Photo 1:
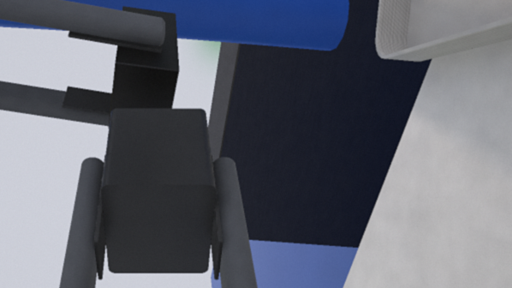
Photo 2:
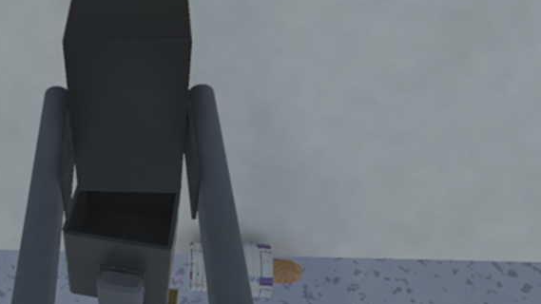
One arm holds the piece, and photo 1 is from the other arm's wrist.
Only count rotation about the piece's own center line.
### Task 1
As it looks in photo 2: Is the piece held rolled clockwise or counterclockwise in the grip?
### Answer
Clockwise
